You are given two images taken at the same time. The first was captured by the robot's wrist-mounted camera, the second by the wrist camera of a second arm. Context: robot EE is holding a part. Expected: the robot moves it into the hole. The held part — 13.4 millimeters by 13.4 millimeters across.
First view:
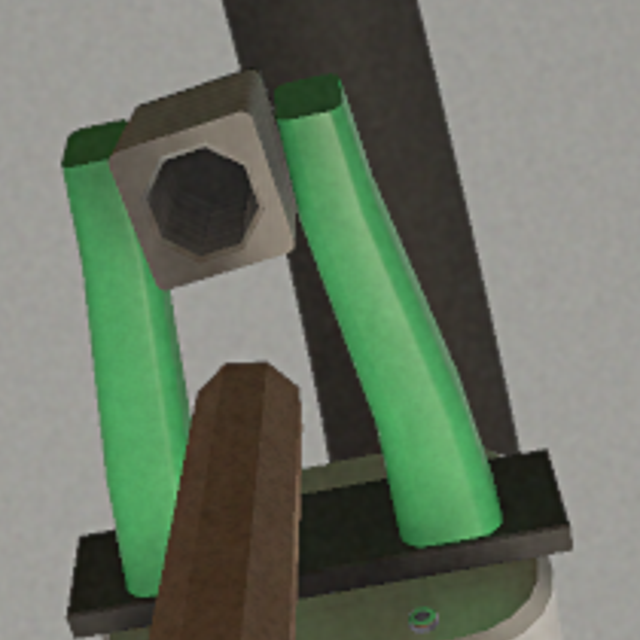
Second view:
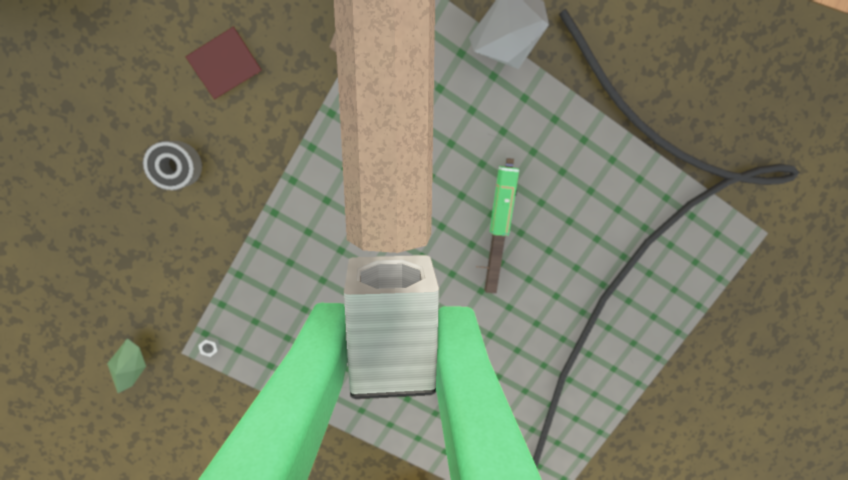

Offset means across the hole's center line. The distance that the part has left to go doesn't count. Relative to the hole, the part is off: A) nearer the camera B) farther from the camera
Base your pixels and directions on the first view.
B
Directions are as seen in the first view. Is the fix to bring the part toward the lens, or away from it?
Toward the lens, 20.5 mm.
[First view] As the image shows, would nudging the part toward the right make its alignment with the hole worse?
Yes
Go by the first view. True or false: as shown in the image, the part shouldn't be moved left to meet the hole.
False
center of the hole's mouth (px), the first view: [202, 204]
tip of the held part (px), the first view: [249, 409]
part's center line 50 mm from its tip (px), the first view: [225, 626]
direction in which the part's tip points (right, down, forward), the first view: [0.03, -0.48, 0.88]
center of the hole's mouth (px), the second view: [390, 273]
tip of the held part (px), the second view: [389, 236]
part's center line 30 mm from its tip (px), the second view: [386, 45]
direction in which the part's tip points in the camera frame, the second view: [-0.01, 0.94, 0.35]
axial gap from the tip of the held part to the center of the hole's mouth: 17.5 mm
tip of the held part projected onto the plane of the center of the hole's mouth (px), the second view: [391, 326]
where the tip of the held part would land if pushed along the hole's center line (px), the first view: [255, 356]
